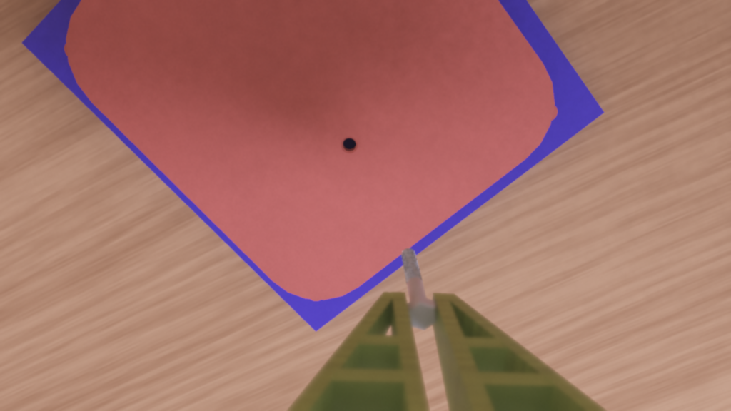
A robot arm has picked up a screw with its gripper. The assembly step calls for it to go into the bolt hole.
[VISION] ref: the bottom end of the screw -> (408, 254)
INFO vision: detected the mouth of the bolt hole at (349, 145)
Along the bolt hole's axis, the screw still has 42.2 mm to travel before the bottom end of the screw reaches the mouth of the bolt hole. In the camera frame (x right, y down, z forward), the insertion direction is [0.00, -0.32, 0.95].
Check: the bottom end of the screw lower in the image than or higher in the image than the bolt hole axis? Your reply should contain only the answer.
Lower

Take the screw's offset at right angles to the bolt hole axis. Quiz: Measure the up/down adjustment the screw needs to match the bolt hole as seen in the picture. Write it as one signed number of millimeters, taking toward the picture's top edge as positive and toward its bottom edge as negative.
+14.1 mm
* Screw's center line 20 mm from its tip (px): (419, 302)
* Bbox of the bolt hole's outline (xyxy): [342, 138, 356, 151]
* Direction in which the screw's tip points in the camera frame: [-0.01, -0.32, 0.95]
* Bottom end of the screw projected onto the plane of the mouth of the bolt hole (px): (395, 193)
